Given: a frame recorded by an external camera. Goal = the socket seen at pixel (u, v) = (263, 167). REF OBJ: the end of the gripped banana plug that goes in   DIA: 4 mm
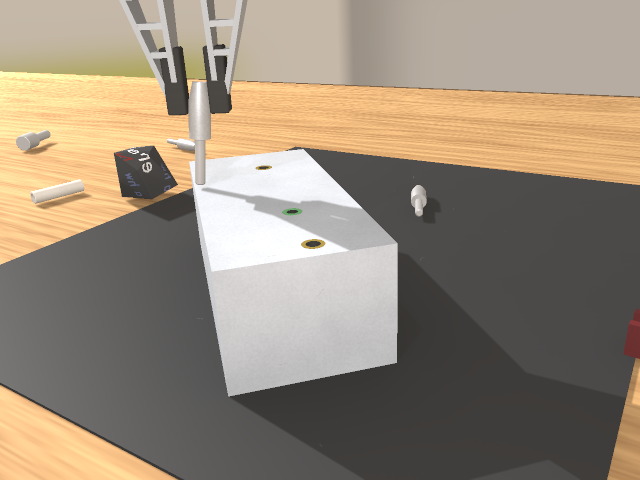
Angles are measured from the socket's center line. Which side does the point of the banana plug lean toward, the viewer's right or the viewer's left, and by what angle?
The viewer's left, 7°
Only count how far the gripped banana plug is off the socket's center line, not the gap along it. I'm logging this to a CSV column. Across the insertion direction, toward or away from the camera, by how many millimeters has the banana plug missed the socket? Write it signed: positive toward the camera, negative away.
21.2
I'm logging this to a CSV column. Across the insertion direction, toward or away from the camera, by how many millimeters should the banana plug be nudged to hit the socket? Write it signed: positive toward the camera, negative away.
-21.2
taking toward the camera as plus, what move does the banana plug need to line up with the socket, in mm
-21.2 mm
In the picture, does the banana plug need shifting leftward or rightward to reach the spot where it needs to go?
It needs shifting rightward.
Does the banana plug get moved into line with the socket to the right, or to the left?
right
